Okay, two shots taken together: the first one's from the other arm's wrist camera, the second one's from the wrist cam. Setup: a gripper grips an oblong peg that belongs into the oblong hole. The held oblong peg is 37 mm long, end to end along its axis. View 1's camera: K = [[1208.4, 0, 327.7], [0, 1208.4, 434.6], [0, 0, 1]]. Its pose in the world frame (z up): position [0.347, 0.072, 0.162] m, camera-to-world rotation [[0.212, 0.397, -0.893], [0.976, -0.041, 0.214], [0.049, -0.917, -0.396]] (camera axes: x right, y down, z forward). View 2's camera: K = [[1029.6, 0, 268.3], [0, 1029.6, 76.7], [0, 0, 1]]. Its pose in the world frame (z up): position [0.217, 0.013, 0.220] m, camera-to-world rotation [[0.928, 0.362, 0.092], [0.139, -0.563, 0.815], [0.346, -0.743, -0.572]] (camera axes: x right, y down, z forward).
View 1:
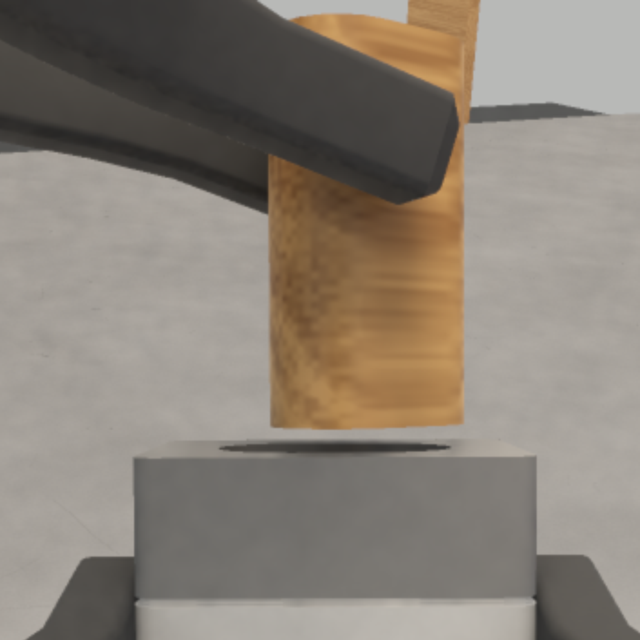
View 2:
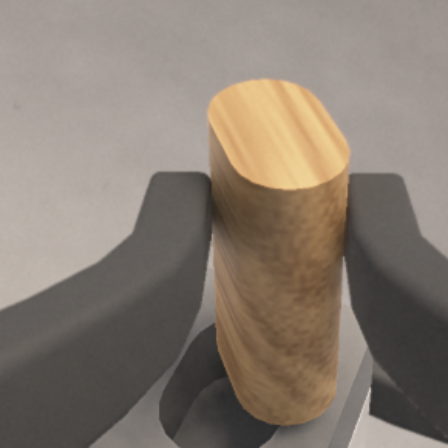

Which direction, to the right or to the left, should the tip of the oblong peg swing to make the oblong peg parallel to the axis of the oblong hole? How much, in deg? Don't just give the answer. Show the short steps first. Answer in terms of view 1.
Tip at (369, 424)
30 mm back along its center line: (367, 112)
If it were straight, that would be at (367, 112)
The difference has a component of 0.0 px to the right
At about 10.44 px/mm, that's 0.0 / 10.44 = 0.0 mm
Its tail end leans asin(0.0 / 30) = 0° that way
Final answer: 0 deg

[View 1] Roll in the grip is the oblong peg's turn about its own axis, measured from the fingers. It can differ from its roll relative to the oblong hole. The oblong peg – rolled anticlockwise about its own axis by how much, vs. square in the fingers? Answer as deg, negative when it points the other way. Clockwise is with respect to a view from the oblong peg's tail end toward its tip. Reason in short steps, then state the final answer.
Across its tip, its midline runs from (285, 428) to (443, 421)
Square in the fingers, that would run from (268, 427) to (463, 423)
So it's rolled about 20° anticlockwise
Final answer: 20

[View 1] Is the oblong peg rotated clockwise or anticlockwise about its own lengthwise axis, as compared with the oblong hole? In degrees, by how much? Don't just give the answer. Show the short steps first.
Across its tip, its midline runs from (285, 428) to (443, 421)
Matched to the oblong hole, that would run from (264, 425) to (473, 424)
So it's rolled about 40° anticlockwise
Final answer: anticlockwise, 40 deg

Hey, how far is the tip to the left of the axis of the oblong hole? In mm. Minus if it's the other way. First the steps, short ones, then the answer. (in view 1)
Tip at (369, 424), oblong hole at (334, 447)
Gap along the axis ≈ 2.5 mm
Pushed straight in, it lands at (369, 450)
Its miss has a component of 34.4 px to the right
Scale that way ≈ 10.1 px/mm
Offset = 34.4 / 10.1 = 3.4 mm
Final answer: -3.4

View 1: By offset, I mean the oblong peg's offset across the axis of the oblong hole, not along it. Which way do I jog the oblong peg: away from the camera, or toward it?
away

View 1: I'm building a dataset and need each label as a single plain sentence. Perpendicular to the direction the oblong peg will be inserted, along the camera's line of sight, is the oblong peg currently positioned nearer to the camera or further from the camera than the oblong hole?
It is positioned nearer to the camera.
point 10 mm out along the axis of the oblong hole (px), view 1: (334, 348)
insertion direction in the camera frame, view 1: [0.01, 1.00, 0.05]
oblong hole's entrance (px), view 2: (233, 382)
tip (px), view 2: (275, 360)
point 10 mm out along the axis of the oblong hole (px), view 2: (231, 328)
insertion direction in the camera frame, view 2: [0.00, 0.84, 0.55]
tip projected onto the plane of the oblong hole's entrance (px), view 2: (275, 373)

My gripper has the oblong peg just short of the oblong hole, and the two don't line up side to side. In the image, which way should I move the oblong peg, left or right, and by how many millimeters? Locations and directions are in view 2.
Left, 5.4 mm

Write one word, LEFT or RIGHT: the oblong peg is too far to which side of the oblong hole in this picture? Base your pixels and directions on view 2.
RIGHT
